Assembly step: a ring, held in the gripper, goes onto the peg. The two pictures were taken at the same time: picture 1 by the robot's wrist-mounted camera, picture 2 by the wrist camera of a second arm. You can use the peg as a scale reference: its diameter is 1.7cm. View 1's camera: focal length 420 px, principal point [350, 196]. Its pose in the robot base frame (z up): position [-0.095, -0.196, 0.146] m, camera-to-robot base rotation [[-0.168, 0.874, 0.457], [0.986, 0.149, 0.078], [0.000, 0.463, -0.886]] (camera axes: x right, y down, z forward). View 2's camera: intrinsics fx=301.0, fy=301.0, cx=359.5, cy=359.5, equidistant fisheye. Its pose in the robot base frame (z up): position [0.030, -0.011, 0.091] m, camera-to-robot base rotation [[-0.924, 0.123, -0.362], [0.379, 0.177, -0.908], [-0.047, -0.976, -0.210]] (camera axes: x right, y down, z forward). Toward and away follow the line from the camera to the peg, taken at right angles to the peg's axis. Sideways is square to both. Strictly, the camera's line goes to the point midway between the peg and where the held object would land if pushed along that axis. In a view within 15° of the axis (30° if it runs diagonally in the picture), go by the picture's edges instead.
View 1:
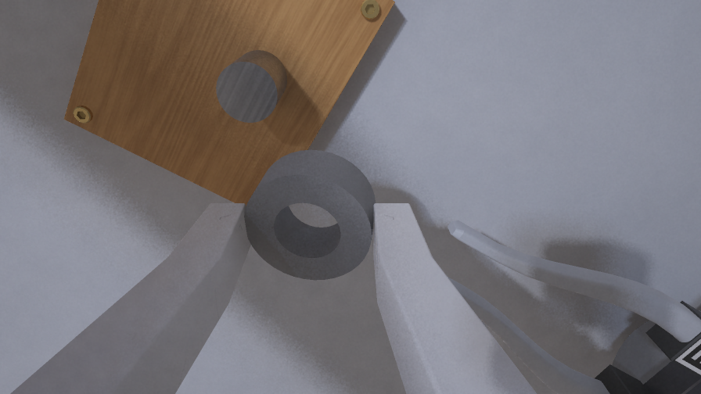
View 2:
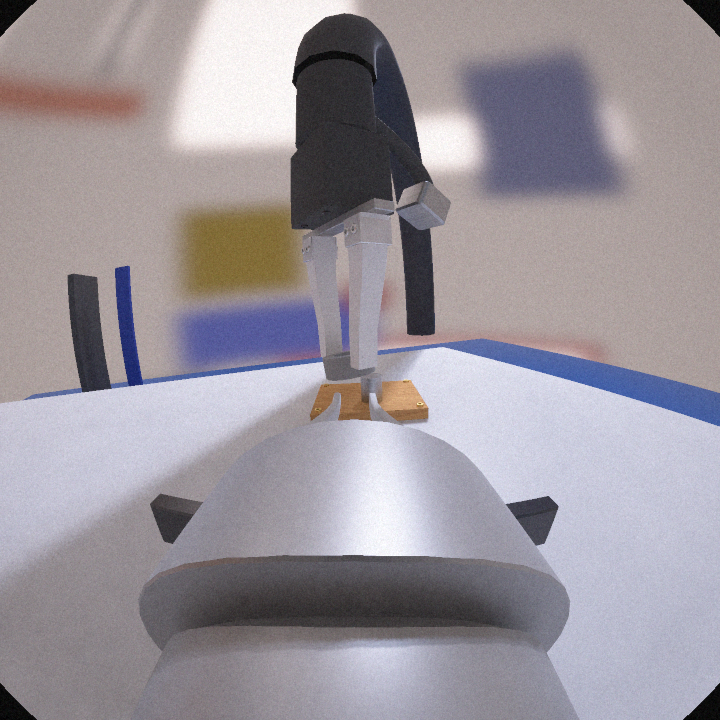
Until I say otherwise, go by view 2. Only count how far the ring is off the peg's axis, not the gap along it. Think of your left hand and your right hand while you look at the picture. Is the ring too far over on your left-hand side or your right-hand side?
It's too far over on the left-hand side.
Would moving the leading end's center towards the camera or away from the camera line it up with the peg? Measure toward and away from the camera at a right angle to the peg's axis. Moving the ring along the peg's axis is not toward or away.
away
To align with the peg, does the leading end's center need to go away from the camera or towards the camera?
away
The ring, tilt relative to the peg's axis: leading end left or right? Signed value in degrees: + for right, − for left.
+8
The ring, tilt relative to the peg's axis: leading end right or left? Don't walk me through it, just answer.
right
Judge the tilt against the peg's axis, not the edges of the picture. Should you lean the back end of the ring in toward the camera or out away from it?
toward
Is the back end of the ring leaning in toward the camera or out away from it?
away
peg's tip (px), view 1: [246, 93]
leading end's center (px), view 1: [317, 202]
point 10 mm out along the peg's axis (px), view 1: [238, 102]
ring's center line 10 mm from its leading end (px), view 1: [310, 222]
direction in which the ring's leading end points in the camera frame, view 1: [0.13, -0.53, 0.84]
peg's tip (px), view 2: [371, 375]
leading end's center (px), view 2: [350, 374]
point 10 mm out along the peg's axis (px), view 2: [370, 363]
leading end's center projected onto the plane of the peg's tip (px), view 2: [351, 388]
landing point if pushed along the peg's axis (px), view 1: [319, 186]
